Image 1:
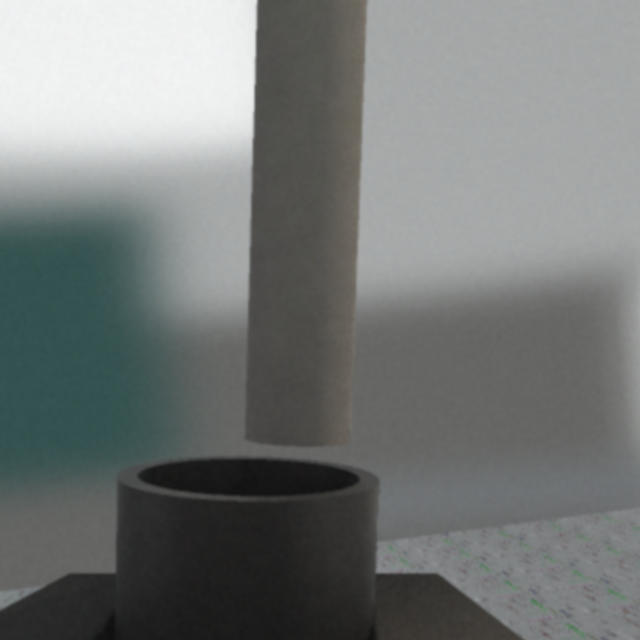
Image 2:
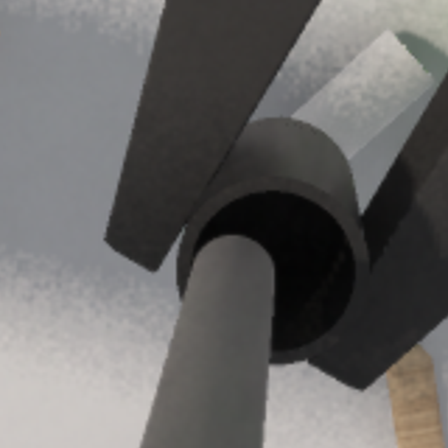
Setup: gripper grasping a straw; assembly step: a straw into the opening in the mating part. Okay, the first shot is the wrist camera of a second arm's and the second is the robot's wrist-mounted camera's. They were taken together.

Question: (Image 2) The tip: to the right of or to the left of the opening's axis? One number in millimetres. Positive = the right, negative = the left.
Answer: -3.4
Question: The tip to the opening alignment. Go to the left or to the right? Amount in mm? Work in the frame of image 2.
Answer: 3.4 mm right
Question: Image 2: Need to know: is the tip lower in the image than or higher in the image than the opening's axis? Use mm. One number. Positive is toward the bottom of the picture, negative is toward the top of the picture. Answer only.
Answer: -0.2
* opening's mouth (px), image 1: (250, 474)
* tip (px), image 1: (297, 439)
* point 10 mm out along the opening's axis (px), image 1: (254, 324)
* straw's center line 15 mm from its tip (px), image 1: (304, 217)
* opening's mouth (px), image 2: (272, 271)
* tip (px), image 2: (233, 275)
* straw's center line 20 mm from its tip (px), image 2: (221, 344)
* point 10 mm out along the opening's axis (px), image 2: (270, 302)
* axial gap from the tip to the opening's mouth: 2.3 mm
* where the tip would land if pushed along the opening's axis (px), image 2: (234, 269)
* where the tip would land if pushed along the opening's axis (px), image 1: (296, 472)
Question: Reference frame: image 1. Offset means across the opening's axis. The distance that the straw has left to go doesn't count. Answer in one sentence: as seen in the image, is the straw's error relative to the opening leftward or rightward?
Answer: Its error is rightward.
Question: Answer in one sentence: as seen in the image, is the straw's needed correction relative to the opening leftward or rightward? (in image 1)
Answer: Its needed correction is leftward.
